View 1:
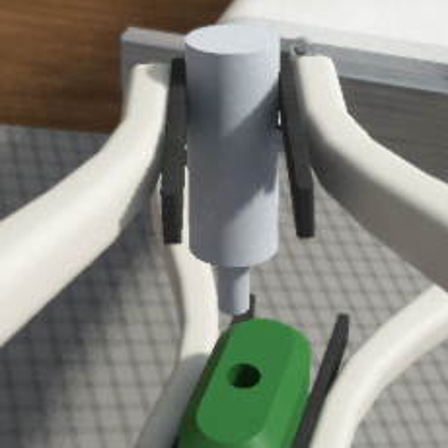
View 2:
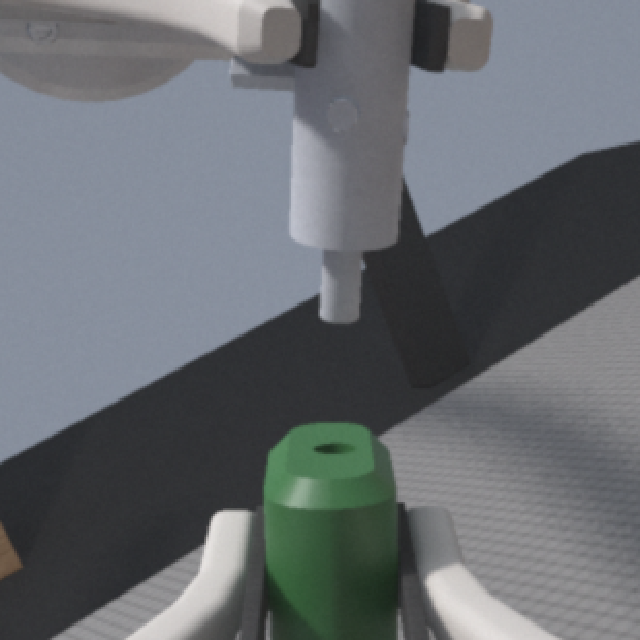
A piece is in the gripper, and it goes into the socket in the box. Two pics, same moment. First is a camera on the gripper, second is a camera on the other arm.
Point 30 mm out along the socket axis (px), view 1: [246, 193]
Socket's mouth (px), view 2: [334, 448]
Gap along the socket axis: 13.6 mm
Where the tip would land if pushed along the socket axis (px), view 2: [342, 443]
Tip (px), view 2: [339, 317]
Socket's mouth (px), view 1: [243, 376]
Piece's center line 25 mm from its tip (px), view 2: [352, 68]
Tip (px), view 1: [233, 307]
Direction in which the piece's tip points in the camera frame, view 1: [0.00, 0.94, 0.33]

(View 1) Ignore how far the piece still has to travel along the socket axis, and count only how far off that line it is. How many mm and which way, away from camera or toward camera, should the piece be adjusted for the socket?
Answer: 1.8 mm away from the camera.

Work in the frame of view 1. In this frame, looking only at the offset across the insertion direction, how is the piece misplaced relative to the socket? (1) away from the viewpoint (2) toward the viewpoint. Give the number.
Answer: 2
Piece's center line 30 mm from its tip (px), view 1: [232, 83]
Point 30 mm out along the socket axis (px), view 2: [327, 156]
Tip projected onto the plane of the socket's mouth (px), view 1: [232, 386]

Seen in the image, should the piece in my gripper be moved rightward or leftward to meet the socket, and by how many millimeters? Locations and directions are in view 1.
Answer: Rightward, 1.4 mm

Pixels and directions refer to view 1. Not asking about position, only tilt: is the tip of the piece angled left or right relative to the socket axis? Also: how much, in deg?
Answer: Right, 1 degree

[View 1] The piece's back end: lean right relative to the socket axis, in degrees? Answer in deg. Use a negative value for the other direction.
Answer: -1

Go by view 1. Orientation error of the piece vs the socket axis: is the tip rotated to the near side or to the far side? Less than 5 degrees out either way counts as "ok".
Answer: Near side

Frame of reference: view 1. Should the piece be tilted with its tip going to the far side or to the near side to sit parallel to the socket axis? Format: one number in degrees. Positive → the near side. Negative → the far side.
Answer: -11
